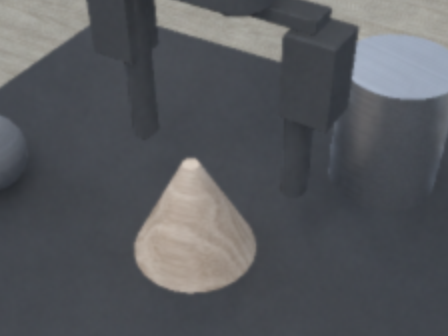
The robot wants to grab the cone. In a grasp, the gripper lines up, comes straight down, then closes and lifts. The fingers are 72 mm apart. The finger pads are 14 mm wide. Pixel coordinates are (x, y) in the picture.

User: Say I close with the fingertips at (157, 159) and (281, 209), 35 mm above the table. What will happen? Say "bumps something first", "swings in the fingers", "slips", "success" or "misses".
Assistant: slips
